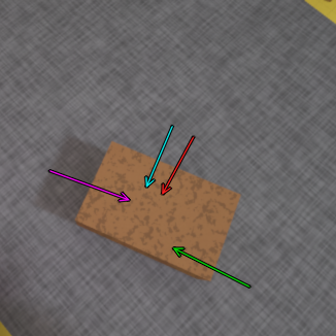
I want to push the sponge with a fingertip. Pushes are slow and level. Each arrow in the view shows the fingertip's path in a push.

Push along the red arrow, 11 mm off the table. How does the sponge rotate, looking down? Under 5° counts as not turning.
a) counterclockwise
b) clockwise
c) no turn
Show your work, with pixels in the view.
The push goes from [193, 137] to [162, 193].
In the view, it goes mostly down.
The center of mass is at [154, 210].
The push's line passes through the center of mass.
Pushing down, through the center of mass, slides it with almost no turn.
Answer: c
